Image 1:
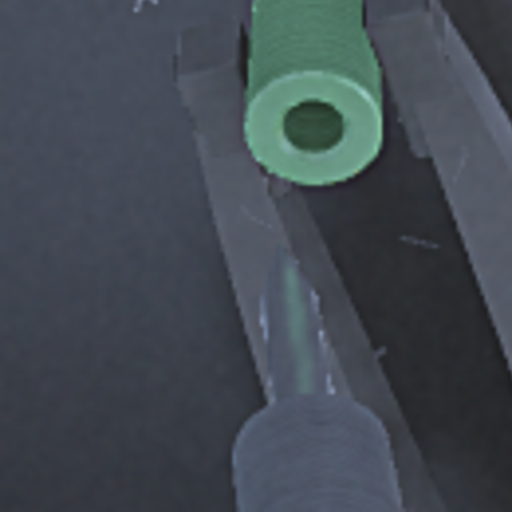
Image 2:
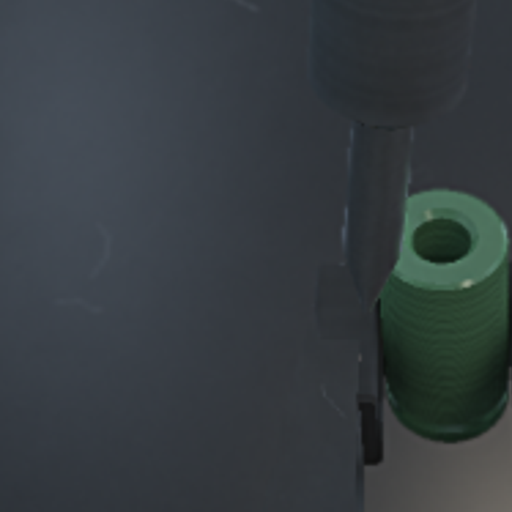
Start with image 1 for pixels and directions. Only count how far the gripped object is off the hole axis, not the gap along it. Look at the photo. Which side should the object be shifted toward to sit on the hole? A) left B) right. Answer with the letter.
B

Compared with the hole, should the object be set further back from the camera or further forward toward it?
Further forward

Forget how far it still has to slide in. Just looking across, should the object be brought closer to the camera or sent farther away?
closer

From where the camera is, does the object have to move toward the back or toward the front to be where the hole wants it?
front

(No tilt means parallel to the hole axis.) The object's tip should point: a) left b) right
b
